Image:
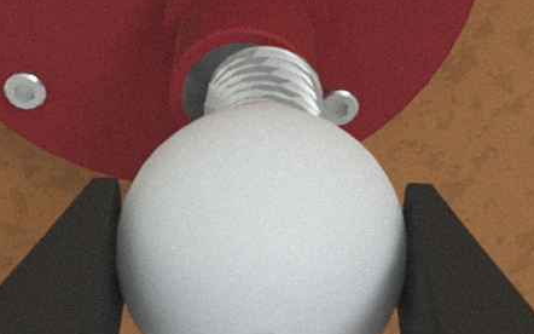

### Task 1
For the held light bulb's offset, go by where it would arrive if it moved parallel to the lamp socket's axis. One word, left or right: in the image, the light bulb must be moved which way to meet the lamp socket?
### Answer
left
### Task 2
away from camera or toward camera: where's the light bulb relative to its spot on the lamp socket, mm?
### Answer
toward camera, 1.1 mm
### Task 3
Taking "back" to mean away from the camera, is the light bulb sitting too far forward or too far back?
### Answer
too far forward
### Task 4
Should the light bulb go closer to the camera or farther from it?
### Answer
Farther
